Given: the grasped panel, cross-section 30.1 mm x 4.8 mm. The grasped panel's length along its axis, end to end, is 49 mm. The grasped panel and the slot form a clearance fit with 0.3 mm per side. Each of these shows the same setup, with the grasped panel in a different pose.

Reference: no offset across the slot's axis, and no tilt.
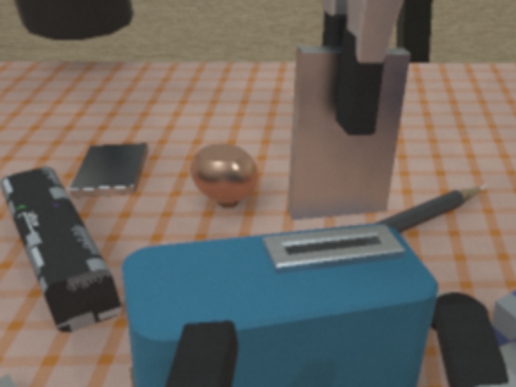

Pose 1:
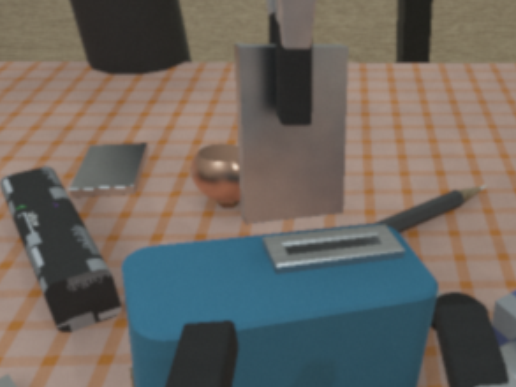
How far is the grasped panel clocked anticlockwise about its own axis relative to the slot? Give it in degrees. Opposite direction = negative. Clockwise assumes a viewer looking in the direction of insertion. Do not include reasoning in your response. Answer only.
+1.5
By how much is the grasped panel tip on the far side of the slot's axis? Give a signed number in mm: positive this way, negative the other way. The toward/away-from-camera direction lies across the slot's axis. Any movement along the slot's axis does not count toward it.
-1.5
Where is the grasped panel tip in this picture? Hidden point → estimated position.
[293, 216]
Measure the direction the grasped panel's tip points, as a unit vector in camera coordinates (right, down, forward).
[-0.06, 0.91, 0.42]

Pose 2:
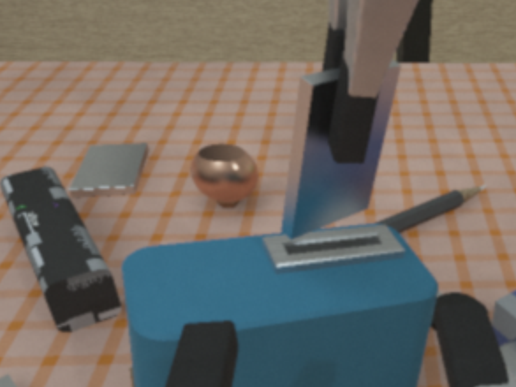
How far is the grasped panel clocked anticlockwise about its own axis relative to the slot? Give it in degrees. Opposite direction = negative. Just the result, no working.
+21.4
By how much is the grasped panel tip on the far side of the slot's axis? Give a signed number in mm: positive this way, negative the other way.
-1.4
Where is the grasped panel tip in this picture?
[326, 219]
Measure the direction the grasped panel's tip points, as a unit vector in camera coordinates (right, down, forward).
[-0.21, 0.73, 0.65]

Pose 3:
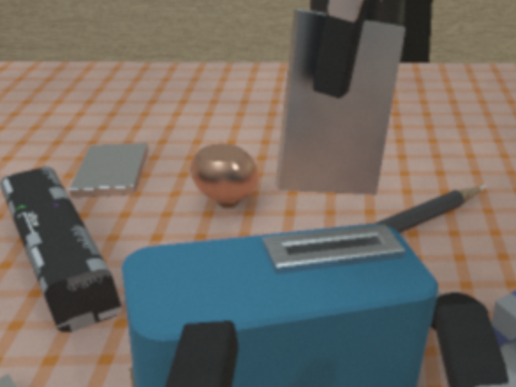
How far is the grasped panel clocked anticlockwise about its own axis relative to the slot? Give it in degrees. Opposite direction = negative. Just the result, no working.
-3.4
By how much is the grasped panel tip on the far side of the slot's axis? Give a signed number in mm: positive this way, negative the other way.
+1.5
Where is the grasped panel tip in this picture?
[326, 190]
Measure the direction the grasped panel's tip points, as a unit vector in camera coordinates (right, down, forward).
[-0.18, 0.91, 0.38]

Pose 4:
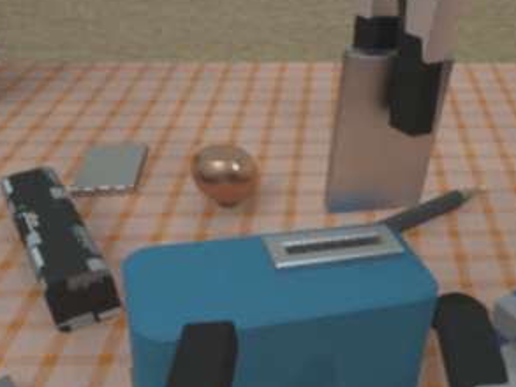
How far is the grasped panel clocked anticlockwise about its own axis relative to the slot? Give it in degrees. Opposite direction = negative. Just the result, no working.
-1.2
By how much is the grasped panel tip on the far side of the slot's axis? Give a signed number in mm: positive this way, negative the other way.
+4.9
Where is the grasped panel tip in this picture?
[371, 206]
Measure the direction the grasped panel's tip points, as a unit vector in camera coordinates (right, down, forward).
[-0.18, 0.77, 0.61]

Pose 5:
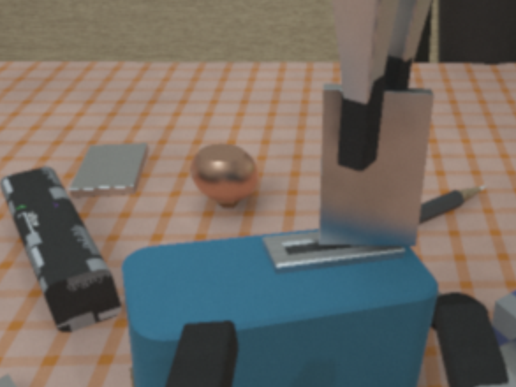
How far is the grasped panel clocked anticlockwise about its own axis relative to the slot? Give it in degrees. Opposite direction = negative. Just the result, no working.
-17.4
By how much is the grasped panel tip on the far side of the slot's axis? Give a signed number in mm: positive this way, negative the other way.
+1.7
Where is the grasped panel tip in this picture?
[367, 241]
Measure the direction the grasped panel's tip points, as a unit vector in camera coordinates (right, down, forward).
[-0.09, 0.84, 0.53]

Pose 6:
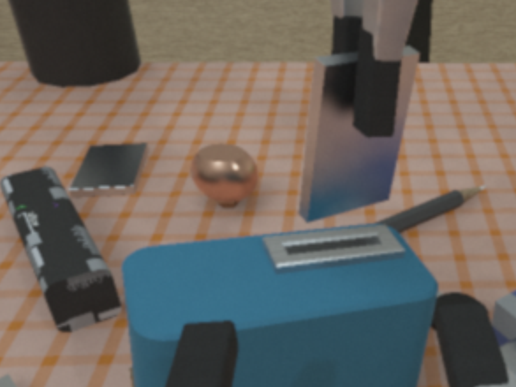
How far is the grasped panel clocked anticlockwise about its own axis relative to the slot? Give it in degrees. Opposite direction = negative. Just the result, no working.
+14.0
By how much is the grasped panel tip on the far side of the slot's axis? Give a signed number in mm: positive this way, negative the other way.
+3.2
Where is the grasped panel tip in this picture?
[345, 207]
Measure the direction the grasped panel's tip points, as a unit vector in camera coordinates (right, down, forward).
[-0.18, 0.75, 0.63]

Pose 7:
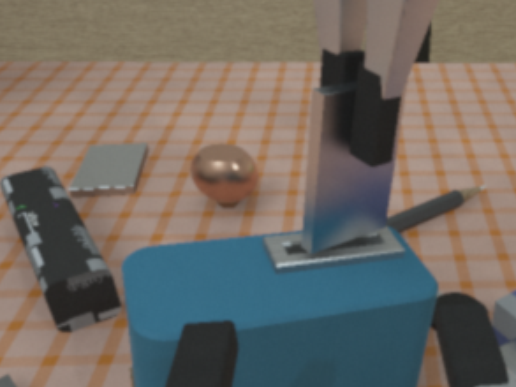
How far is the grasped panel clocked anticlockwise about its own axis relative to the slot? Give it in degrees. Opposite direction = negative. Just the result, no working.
+19.4
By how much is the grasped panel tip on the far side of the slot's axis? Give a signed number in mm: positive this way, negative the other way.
+1.5
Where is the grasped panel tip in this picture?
[344, 237]
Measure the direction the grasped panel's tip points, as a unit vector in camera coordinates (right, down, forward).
[-0.14, 0.83, 0.54]
